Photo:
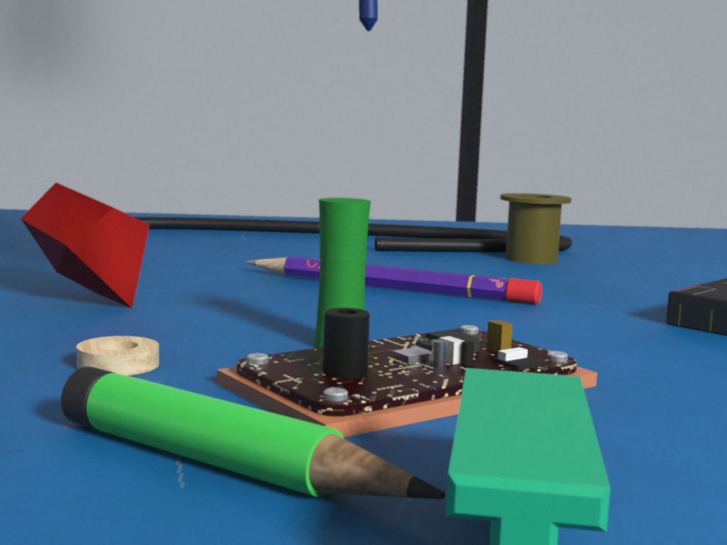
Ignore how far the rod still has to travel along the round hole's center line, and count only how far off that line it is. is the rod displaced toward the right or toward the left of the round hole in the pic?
toward the right
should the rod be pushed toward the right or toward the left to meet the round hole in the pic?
toward the left
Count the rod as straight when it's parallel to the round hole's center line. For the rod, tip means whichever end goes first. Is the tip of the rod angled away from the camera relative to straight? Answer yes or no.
no
